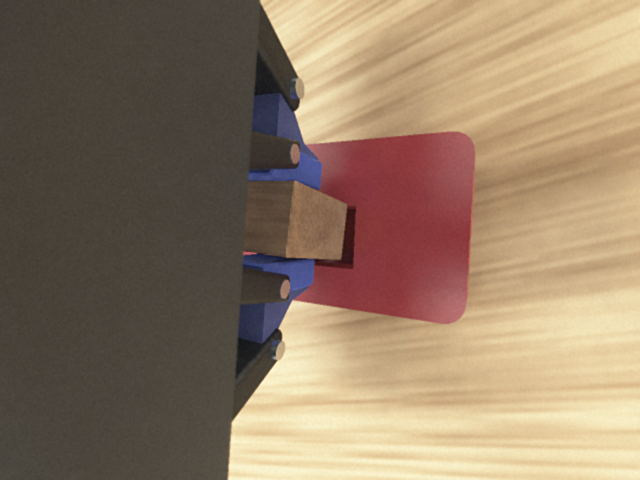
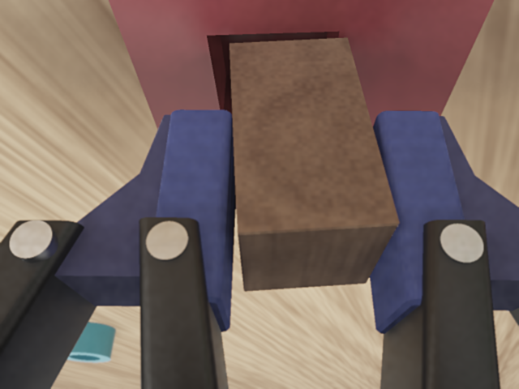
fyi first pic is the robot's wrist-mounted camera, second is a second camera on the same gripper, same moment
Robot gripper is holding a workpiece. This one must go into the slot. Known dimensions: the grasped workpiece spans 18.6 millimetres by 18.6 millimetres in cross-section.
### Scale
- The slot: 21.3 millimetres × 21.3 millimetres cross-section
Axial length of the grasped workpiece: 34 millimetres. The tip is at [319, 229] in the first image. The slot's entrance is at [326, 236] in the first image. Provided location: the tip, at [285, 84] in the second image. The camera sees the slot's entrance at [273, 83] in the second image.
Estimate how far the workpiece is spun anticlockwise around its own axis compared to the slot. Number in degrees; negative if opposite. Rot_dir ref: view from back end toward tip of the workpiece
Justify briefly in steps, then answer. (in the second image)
Across its tip, its midline runs from [232, 87] to [338, 82]
Matched to the slot, that would run from [233, 89] to [338, 80]
So it's rolled about 2° clockwise
Answer: -2

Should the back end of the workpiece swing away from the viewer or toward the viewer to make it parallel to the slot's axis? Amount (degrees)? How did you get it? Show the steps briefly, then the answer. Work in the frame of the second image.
If it were straight, the workpiece would be seen about 44° from end-on
It's seen about 43° from end-on
Its back end leans 44 - 43 = 1° toward the viewer, so its tip points away from the viewer
Answer: 1 degree away

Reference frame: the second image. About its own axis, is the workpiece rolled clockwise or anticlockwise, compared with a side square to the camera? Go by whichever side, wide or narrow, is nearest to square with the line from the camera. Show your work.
Across its tip, its midline runs from [232, 87] to [338, 82]
Square to the camera, that would run from [234, 93] to [339, 75]
So it's rolled about 9° clockwise
Answer: Clockwise

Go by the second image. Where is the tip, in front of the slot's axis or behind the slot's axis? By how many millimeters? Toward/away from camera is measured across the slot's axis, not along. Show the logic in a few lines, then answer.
The second image: tip at [285, 84], slot at [273, 83]
The first image: tip at [319, 229], slot at [326, 236]
Let g be the gap along the axis, d the offset away from the second image's camera, and s the offset to the right in the second image
s ≈ 2.2 mm
In the second image it looks 0.3 mm out along the axis: 0.69 g + 0.73 d - 0.01 s = 0.3
In the first image it looks 2.2 mm out along the axis: 0.42 g - 0.91 d - 0.04 s = 2.2
Solving: g = 2.1 mm, d = -1.5 mm
Answer: 1.5 mm in front

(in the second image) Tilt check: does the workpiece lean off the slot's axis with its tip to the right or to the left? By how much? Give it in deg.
5 degrees left

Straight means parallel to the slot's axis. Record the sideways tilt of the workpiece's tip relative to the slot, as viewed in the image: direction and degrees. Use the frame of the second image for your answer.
Left, 5°

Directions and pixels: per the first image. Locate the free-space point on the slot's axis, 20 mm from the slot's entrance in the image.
[297, 236]

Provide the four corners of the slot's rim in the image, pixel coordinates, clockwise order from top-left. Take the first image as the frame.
[300, 205], [356, 206], [353, 269], [298, 263]

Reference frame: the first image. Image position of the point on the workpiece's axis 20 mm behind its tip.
[288, 223]

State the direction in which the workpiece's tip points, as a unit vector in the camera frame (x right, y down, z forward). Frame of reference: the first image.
[0.45, 0.07, 0.89]

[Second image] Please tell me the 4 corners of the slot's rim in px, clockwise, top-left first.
[206, 35], [339, 31], [327, 121], [222, 123]

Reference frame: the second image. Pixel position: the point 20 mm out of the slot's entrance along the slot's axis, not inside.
[273, 174]

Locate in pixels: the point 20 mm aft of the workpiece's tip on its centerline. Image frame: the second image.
[299, 177]

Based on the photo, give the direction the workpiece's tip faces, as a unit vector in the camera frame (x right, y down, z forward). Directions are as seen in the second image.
[-0.07, -0.84, 0.54]

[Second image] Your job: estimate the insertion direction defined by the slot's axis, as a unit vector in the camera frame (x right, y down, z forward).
[0.01, -0.85, 0.53]

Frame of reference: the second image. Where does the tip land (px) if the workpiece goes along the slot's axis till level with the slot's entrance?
[285, 76]

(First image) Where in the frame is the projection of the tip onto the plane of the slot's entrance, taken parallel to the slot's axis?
[322, 229]
